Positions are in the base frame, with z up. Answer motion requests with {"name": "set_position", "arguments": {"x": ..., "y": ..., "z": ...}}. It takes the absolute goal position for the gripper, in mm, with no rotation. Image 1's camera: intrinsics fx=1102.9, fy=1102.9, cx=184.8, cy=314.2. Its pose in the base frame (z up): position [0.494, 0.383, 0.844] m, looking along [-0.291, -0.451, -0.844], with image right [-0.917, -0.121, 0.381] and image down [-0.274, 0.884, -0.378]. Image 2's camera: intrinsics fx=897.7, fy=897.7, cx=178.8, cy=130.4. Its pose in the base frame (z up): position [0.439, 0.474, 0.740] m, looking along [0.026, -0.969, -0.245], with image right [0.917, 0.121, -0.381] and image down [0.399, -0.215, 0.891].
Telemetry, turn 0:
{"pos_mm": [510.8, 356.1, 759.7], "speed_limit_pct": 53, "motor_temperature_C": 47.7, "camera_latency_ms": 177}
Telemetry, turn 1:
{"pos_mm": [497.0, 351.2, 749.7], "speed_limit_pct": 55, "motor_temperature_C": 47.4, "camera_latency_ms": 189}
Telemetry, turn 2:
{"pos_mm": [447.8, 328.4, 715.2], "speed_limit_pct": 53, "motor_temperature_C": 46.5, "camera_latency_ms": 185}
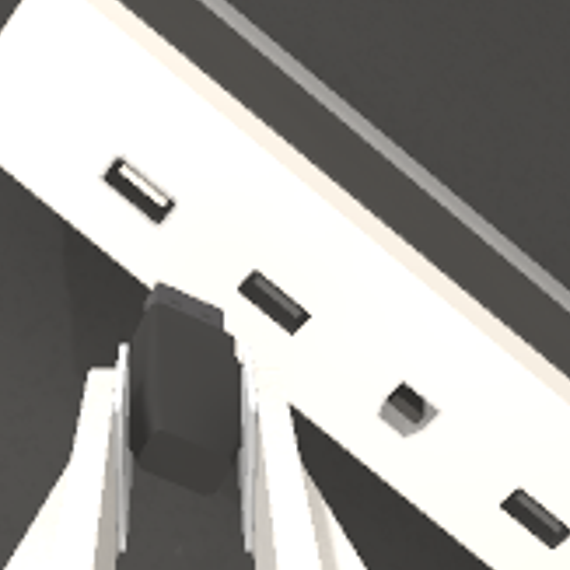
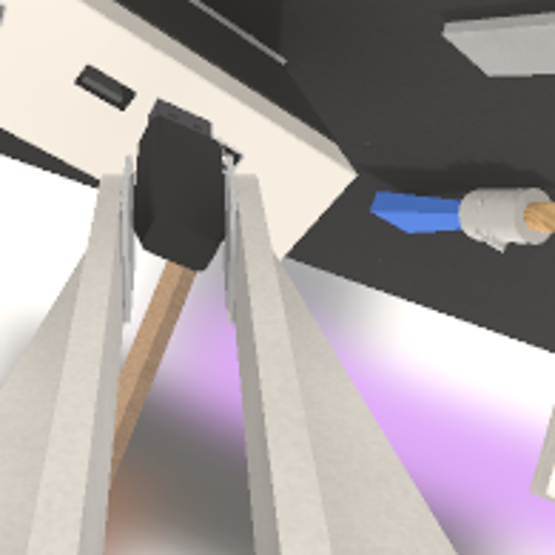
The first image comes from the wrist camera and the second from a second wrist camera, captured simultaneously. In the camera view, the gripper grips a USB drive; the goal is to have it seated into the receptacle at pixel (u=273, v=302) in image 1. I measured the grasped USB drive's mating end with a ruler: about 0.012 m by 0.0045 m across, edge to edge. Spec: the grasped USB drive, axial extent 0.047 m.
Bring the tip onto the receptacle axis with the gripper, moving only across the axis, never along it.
{"name": "set_position", "arguments": {"x": 435.6, "y": 330.5, "z": 720.3}}

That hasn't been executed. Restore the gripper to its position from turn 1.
{"name": "set_position", "arguments": {"x": 497.0, "y": 351.2, "z": 749.7}}
